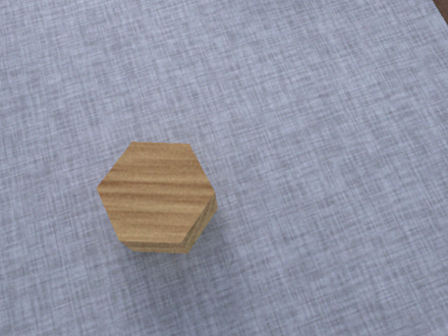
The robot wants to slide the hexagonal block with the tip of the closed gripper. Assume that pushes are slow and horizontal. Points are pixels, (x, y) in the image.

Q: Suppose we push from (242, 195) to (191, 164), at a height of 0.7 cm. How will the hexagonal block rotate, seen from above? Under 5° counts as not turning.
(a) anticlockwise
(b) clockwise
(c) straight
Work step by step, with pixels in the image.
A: In the image, it goes mostly left.
The center of mass is at (160, 198). Projected to the push's height, it's at (162, 202).
The push's line passes above the center of mass.
Pushing left, above the center of mass, turns it counterclockwise.
Answer: a
